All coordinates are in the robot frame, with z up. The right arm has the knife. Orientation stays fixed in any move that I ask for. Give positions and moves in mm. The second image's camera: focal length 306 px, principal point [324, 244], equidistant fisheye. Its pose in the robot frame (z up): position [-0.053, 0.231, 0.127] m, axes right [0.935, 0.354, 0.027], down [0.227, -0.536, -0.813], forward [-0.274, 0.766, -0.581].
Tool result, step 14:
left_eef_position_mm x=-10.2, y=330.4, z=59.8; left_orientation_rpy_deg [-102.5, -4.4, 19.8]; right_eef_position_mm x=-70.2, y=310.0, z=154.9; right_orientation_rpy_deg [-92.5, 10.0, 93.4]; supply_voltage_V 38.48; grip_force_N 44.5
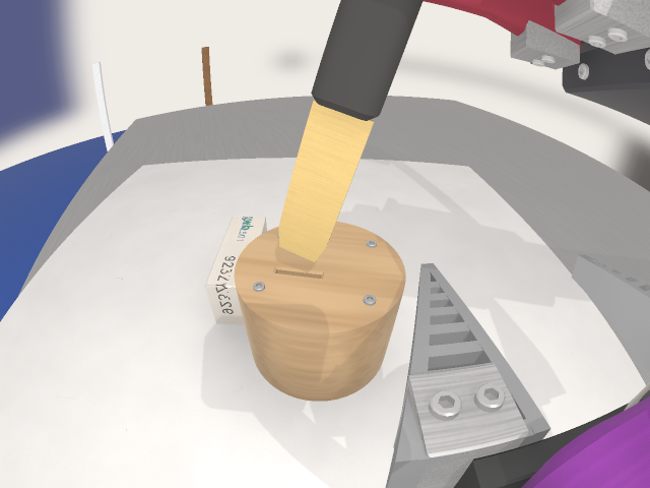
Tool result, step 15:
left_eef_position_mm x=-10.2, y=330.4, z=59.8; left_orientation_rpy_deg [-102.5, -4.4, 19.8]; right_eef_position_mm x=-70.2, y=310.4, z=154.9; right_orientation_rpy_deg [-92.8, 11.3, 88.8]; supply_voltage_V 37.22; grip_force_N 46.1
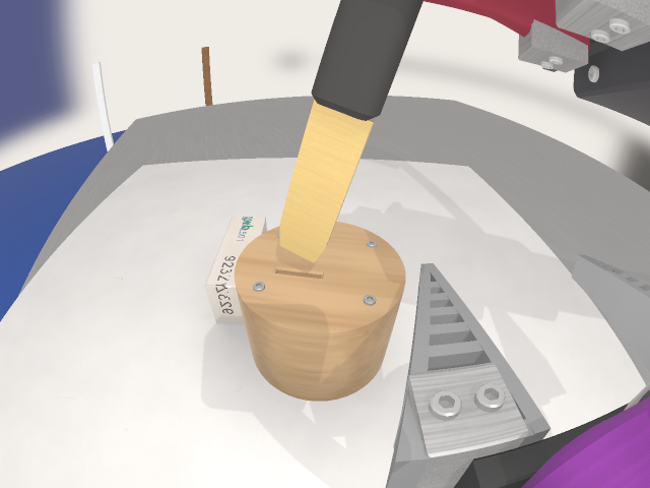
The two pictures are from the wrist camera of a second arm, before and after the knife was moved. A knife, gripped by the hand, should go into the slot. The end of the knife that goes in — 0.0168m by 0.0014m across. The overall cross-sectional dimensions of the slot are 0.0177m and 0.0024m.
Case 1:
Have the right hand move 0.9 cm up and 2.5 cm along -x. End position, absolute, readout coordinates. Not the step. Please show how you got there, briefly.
Now at x=-70.2, y=310.4, z=154.9
Move by x=-25.0, y=0.0, z=9.0
x: -70.2 - 25.0 = -95.2
y: 310.4 + 0.0 = 310.4
z: 154.9 + 9.0 = 163.9
Final answer: x=-95.2, y=310.4, z=163.9
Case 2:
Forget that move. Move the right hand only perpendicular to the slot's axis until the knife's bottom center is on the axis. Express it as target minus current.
x=-2.7, y=6.0, z=0.0
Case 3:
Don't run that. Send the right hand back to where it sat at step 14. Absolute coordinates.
x=-70.2, y=310.0, z=154.9
